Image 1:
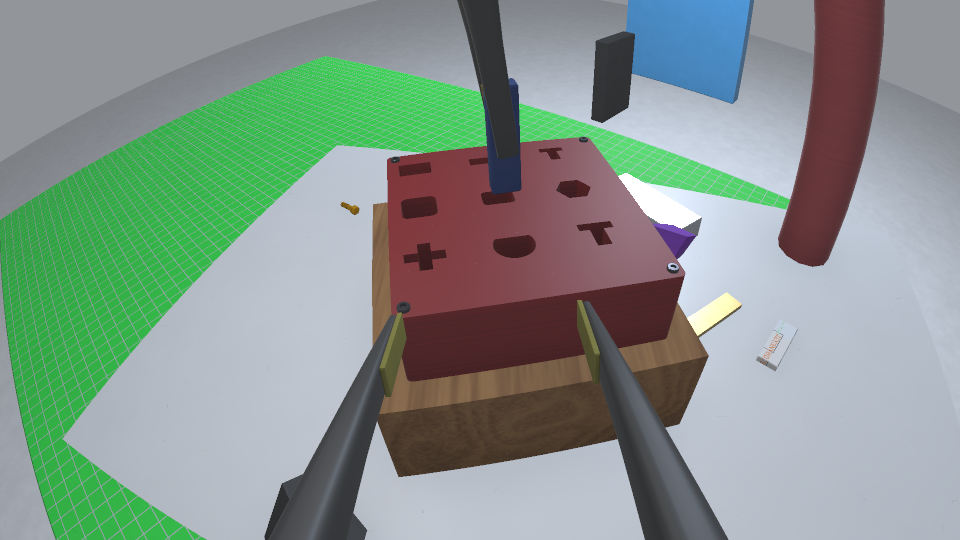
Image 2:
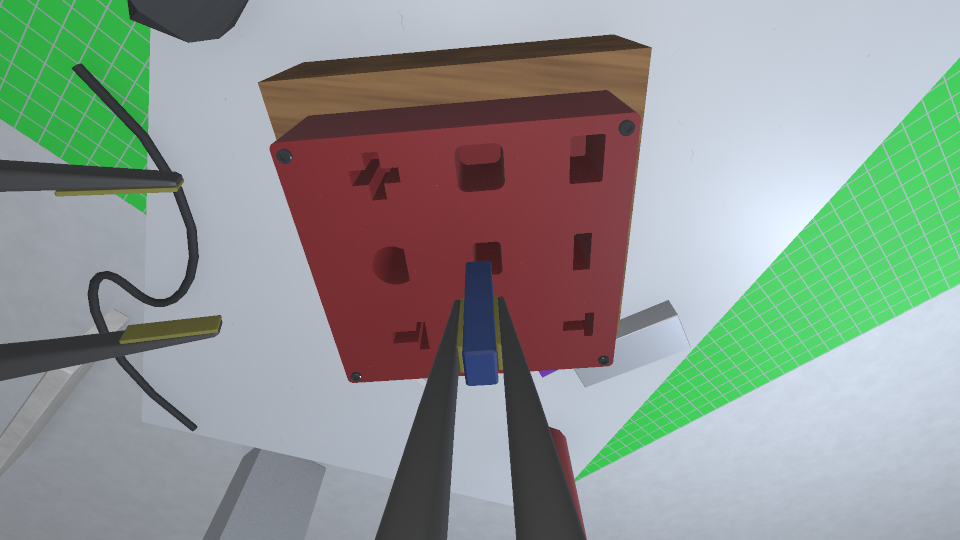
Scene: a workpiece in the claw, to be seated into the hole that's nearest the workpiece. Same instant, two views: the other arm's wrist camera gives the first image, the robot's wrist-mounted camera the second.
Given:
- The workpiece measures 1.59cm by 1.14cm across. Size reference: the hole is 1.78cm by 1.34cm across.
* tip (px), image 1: (505, 188)
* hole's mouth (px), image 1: (497, 197)
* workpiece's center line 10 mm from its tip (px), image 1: (504, 172)
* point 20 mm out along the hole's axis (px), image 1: (496, 165)
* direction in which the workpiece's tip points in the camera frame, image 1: [0.06, 0.75, 0.66]
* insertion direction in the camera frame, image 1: [0.03, 0.75, 0.66]
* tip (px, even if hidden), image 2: (479, 275)
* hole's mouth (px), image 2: (487, 259)
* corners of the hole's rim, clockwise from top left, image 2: (471, 243), (500, 241), (502, 274), (474, 276)
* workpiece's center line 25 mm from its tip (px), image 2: (479, 307)
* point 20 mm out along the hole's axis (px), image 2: (488, 283)
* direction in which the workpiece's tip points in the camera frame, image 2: [-0.01, -0.52, 0.85]
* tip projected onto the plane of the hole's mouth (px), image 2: (479, 266)
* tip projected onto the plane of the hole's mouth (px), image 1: (505, 200)

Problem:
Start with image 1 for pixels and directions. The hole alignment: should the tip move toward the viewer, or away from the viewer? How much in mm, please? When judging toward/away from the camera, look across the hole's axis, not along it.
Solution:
3 mm away

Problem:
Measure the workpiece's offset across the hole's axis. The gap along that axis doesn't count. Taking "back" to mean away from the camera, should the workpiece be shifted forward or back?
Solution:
back

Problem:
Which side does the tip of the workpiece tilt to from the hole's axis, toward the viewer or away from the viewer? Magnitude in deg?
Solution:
0.3° away

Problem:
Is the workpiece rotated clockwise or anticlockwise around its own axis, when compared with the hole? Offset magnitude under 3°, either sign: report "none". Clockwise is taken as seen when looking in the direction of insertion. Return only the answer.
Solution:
none

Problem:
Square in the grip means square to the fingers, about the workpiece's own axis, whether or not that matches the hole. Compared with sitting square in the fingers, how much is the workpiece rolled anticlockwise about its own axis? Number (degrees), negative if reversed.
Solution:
0.0
